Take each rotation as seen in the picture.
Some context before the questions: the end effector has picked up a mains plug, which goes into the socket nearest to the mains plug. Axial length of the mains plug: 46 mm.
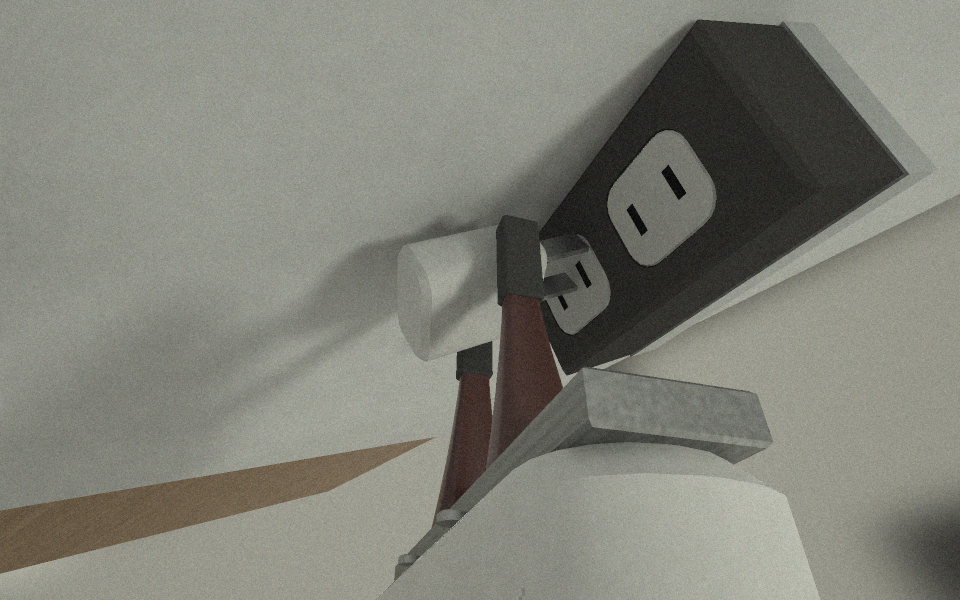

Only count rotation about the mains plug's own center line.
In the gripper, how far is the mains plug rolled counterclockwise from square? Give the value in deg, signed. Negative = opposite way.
+16.2
